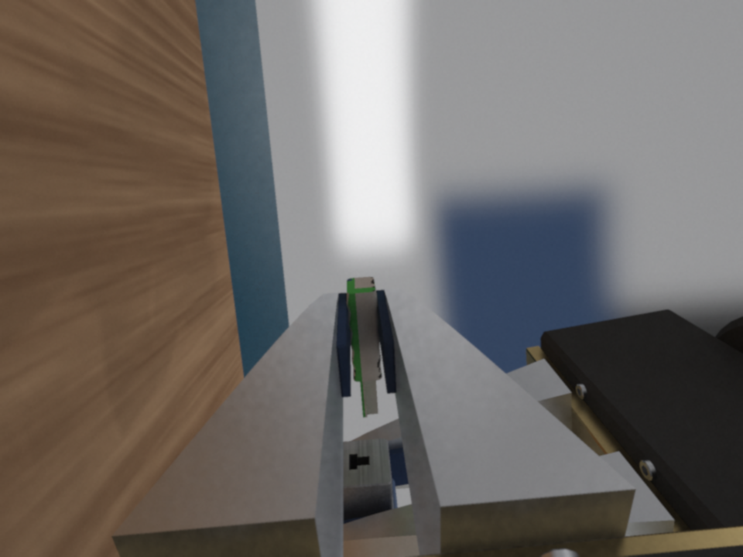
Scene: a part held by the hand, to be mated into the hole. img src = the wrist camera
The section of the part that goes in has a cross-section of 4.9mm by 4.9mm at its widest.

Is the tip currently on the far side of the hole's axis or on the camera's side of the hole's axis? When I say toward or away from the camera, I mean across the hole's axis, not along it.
far side
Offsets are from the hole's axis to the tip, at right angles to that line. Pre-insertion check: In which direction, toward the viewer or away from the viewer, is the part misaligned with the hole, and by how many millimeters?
Away from the viewer, 12.0 mm
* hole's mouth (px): (359, 461)
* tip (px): (370, 412)
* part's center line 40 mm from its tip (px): (361, 297)
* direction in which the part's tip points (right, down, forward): [0.06, 0.93, 0.36]
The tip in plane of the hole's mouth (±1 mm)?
no
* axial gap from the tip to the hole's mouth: 7.8 mm
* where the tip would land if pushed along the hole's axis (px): (371, 431)
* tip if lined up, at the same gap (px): (357, 440)
